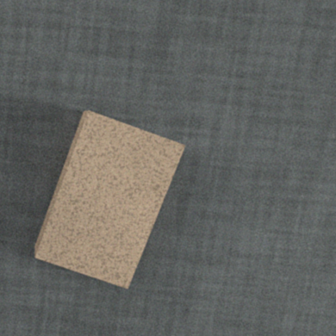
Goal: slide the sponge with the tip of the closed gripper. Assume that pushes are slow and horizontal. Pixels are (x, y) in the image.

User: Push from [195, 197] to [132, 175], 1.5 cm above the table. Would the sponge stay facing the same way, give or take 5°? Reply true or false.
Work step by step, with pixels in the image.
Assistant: In the image, it goes mostly left.
The center of mass is at [105, 199].
The push's line passes above the center of mass.
Pushing left, above the center of mass, turns it counterclockwise.
Answer: false
